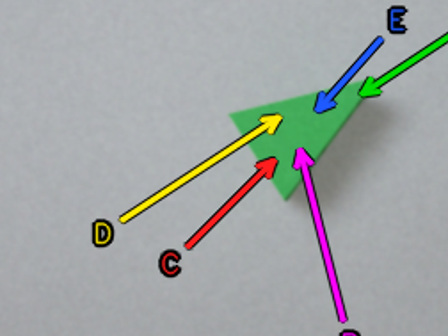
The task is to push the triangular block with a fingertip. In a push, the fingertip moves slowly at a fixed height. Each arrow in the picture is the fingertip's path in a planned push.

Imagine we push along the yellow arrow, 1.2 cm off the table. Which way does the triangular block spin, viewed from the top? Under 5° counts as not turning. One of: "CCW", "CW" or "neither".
CW
